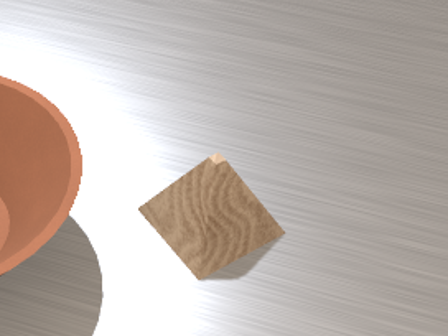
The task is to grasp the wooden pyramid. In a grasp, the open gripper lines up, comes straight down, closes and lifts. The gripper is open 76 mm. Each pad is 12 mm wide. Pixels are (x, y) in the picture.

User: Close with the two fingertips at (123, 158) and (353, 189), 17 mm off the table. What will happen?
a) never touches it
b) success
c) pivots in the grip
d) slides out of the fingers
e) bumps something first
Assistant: d
